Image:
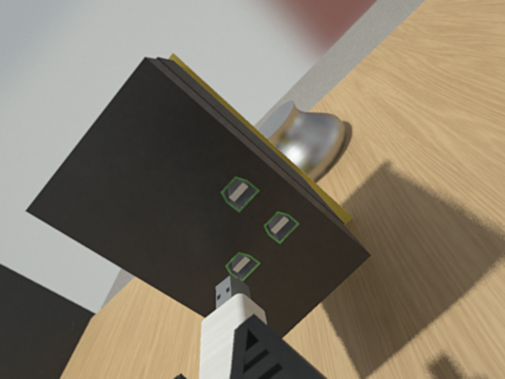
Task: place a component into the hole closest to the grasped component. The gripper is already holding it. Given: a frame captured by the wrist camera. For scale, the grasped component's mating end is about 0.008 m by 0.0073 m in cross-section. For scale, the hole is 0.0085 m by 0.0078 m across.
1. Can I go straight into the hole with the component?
No. Swing the component's rear end 2° right, pivoting on its leading end. Twist it 6° counterclockwise, as seen from its rear end. Shift the component 4.4 mm right and 0.6 mm farther from the camera. Then slide it straight in.
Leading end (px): (231, 287)
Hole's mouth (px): (241, 266)
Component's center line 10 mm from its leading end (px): (232, 311)
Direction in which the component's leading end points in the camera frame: [-0.11, -0.38, 0.92]
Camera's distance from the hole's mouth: 11.1 cm
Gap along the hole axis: 10.9 mm
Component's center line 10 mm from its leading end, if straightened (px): (234, 310)
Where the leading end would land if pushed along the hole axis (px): (228, 266)
